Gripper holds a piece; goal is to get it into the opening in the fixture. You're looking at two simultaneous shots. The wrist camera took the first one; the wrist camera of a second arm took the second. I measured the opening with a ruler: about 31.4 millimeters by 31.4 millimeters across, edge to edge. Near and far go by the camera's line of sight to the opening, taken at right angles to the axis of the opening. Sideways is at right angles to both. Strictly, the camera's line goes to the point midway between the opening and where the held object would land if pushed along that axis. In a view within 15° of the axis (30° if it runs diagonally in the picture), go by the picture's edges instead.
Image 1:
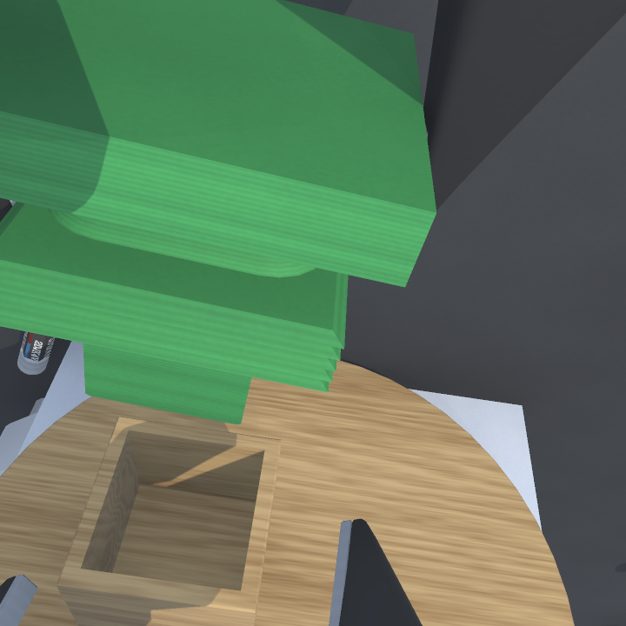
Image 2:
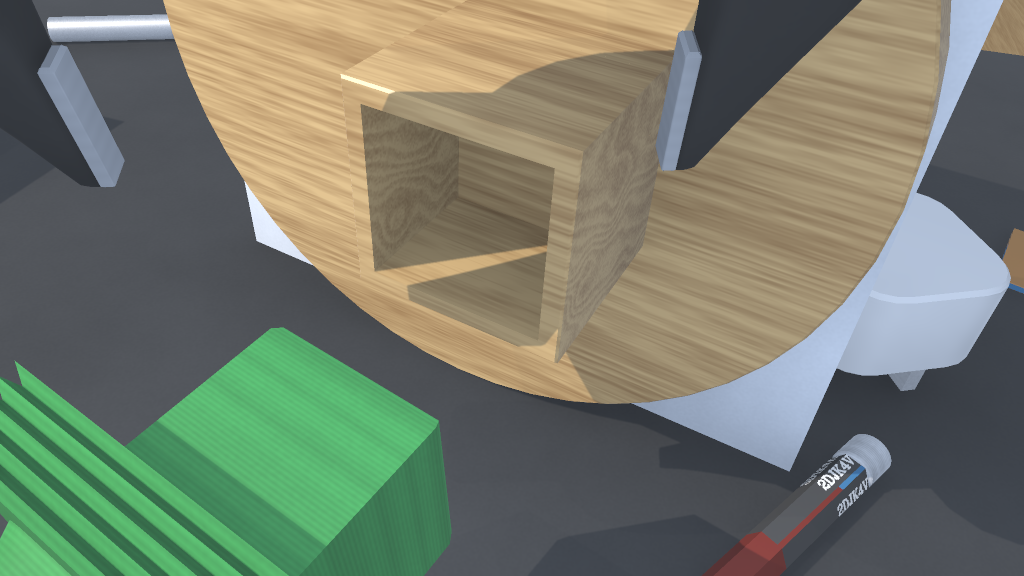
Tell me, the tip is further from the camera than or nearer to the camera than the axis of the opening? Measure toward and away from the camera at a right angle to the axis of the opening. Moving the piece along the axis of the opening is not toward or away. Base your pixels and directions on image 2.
Further

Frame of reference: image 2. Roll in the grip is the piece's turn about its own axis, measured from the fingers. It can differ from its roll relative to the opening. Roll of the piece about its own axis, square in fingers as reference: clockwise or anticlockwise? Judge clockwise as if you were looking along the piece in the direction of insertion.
Clockwise

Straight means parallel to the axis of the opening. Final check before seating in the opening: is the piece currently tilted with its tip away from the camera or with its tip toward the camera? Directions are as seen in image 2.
It is tilted with its tip 7° toward the camera.

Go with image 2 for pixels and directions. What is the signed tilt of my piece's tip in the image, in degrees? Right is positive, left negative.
2°

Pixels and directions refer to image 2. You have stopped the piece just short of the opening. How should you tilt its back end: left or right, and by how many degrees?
Right, 2°

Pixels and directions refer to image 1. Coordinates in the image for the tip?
x=181, y=357

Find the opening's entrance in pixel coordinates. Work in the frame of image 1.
x=180, y=504

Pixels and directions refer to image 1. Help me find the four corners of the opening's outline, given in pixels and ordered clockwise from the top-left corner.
x=128, y=430, x=264, y=449, x=240, y=591, x=80, y=568

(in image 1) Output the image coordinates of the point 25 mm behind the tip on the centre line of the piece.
x=192, y=262

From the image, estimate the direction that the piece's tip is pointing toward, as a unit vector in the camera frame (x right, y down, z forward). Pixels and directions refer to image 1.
[-0.21, 0.71, 0.67]

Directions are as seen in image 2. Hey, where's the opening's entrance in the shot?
x=452, y=226

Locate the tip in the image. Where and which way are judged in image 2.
x=370, y=432

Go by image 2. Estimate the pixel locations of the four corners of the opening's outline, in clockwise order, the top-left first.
x=360, y=103, x=554, y=168, x=538, y=340, x=374, y=271

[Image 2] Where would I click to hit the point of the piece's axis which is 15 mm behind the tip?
x=292, y=511

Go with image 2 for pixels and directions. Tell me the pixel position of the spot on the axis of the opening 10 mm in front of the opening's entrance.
x=414, y=262

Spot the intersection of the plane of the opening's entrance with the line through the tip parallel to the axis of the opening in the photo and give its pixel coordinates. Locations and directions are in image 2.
x=468, y=323

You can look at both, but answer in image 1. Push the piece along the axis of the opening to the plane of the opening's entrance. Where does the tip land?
x=186, y=428
